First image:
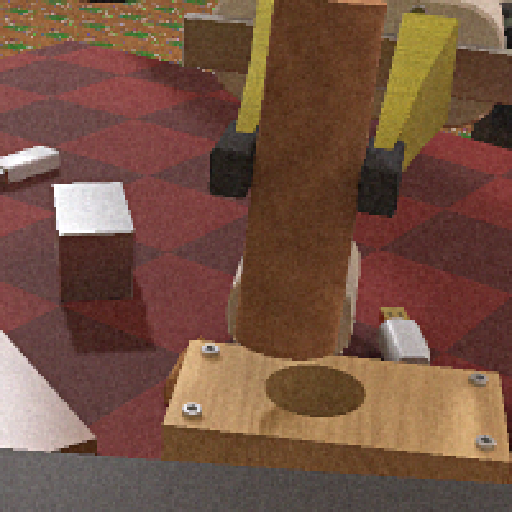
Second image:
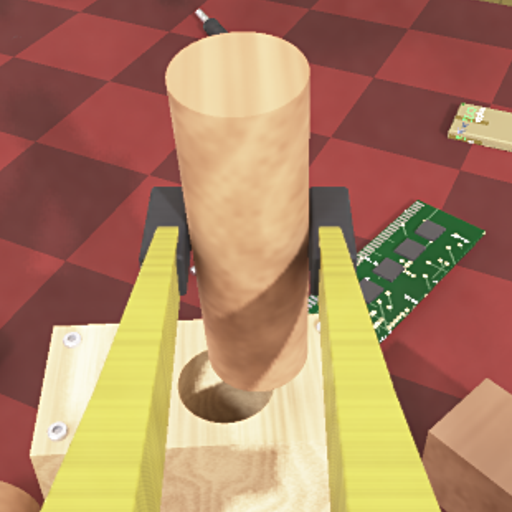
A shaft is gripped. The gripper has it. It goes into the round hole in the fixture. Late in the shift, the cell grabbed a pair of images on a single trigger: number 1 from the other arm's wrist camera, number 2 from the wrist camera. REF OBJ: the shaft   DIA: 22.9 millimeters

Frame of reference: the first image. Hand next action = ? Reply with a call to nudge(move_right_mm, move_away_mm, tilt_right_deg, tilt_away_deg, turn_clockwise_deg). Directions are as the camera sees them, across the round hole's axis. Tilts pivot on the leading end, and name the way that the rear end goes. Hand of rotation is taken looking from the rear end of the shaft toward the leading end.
nudge(7.7, -0.5, -3, -6, 0)
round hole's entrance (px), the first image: (315, 390)
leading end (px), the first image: (285, 339)
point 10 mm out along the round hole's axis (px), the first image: (318, 351)
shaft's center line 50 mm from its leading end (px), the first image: (314, 119)
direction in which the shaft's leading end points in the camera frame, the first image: [-0.11, 0.90, 0.43]
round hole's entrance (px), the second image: (226, 383)
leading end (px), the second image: (258, 348)
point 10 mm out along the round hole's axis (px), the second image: (224, 355)
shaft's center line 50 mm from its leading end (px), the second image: (246, 190)
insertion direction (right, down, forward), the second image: [0.00, 0.76, 0.65]
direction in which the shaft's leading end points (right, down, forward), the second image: [0.04, 0.68, 0.73]
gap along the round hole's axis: 12.1 mm
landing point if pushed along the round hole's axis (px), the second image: (258, 382)
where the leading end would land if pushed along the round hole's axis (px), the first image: (281, 385)
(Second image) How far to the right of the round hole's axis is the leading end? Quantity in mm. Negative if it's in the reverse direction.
7.7
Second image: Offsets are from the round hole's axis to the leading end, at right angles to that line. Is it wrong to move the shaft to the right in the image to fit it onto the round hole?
Yes
